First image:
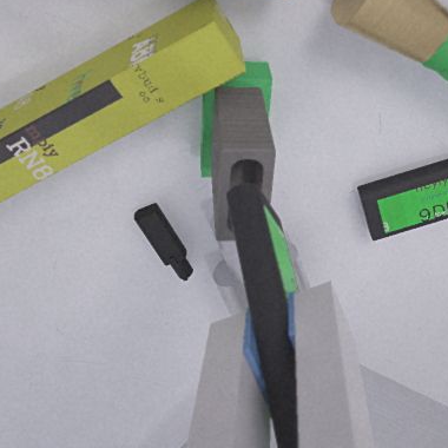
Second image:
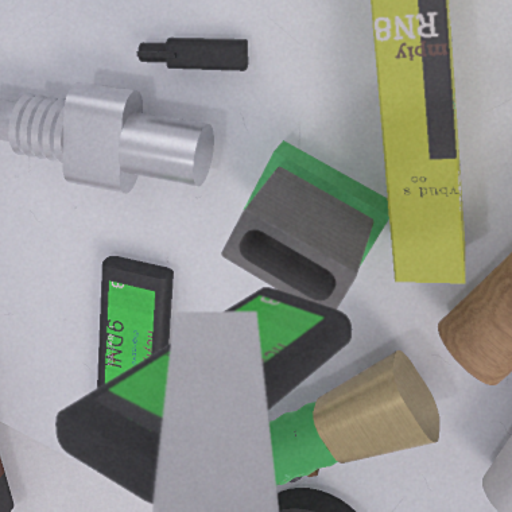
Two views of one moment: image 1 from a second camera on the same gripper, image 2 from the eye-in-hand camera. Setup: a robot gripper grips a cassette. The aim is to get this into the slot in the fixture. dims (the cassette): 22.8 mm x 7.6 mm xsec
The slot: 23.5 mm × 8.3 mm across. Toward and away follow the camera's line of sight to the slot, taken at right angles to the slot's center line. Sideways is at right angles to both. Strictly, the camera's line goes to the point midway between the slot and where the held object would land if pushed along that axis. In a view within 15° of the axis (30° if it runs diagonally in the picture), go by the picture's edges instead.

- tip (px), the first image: (254, 207)
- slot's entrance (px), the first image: (244, 197)
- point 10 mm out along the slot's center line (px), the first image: (248, 222)
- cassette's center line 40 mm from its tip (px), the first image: (295, 382)
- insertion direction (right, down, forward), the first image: [-0.13, -0.47, 0.87]
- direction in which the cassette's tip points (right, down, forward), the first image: [-0.23, -0.73, 0.65]
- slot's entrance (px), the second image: (286, 265)
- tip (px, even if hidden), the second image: (303, 314)
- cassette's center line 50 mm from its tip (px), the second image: (134, 434)
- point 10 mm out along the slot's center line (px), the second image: (276, 284)
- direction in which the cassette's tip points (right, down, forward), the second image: [0.62, -0.17, 0.77]
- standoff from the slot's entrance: 14.1 mm
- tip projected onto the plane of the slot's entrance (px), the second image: (316, 284)
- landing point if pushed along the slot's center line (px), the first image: (248, 172)
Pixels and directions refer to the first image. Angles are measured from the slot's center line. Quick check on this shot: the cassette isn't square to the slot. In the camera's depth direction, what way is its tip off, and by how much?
Toward the camera, 20°
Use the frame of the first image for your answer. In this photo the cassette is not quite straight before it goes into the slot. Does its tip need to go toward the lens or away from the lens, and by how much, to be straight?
Away from the lens, 20°
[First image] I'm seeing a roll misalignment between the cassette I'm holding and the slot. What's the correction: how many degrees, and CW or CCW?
26° CW
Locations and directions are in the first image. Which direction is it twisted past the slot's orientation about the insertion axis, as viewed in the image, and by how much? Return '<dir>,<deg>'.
counterclockwise,26
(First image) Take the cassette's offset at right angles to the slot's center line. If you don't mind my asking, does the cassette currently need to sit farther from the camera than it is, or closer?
farther
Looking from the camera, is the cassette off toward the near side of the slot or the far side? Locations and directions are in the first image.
Near side
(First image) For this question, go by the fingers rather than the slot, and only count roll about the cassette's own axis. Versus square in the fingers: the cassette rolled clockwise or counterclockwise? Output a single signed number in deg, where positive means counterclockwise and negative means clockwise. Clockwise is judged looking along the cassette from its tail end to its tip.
0
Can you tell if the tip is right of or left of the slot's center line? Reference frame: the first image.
right
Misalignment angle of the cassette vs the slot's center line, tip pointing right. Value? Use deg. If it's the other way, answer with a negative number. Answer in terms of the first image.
-4
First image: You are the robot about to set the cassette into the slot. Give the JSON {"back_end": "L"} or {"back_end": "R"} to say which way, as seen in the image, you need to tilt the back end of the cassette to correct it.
{"back_end": "L"}
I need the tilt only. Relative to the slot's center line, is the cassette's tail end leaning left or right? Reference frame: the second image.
left
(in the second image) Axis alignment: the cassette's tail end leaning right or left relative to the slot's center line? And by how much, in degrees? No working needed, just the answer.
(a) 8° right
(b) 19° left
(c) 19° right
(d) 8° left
b
